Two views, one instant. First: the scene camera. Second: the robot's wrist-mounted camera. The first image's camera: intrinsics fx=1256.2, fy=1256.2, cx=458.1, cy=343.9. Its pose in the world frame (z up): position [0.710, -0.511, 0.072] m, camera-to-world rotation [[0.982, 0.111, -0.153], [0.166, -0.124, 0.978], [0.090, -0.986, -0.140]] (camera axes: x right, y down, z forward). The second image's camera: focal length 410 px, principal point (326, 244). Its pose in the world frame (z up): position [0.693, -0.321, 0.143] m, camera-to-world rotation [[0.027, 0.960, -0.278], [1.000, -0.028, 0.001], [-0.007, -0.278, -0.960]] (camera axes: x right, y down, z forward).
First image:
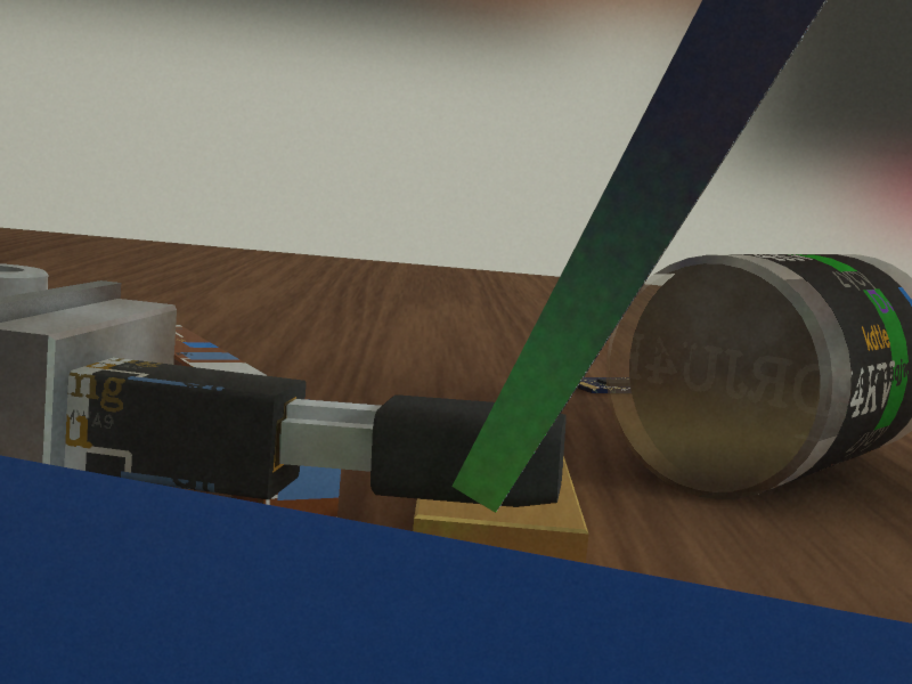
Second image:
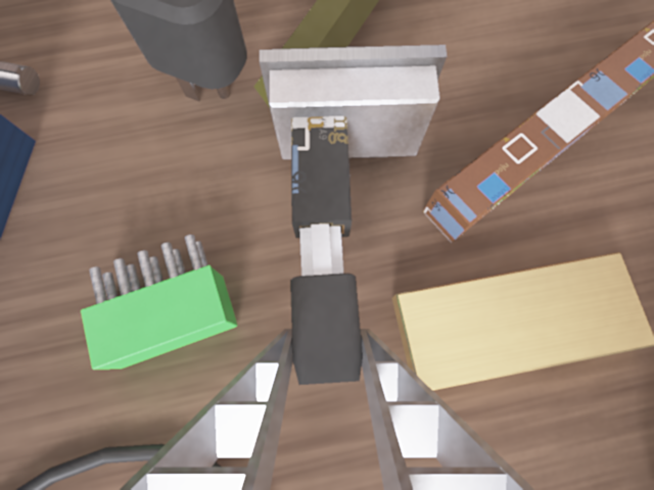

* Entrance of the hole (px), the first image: (287, 438)
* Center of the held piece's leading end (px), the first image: (289, 435)
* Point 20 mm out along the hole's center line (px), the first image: (410, 453)
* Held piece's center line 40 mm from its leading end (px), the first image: (541, 455)
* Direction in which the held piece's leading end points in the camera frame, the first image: [-0.99, -0.07, 0.12]
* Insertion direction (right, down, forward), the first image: [-0.98, -0.11, 0.15]
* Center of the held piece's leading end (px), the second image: (320, 230)
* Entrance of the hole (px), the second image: (322, 229)
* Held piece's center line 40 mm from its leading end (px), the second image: (328, 370)
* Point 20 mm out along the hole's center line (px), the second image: (323, 296)
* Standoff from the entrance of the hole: 0.5 mm
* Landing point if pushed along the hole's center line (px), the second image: (320, 229)
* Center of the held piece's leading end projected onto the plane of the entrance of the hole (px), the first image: (286, 435)
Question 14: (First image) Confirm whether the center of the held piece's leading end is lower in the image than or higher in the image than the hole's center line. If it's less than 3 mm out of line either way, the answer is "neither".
neither
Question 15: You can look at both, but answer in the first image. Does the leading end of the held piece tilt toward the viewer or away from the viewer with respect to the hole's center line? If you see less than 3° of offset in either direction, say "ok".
ok
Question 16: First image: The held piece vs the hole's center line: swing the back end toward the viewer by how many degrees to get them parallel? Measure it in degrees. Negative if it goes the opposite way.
1.4
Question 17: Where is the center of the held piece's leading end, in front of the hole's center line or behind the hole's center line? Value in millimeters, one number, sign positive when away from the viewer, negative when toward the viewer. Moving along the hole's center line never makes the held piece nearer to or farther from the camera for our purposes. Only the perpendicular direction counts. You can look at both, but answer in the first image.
-0.7
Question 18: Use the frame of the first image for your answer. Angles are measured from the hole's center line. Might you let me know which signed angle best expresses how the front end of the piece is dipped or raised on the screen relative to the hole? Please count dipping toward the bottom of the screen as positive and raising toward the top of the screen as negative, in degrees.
+2.5°
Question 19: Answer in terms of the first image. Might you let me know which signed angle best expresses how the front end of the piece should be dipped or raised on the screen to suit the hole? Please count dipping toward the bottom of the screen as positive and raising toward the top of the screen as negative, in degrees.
-2.5°
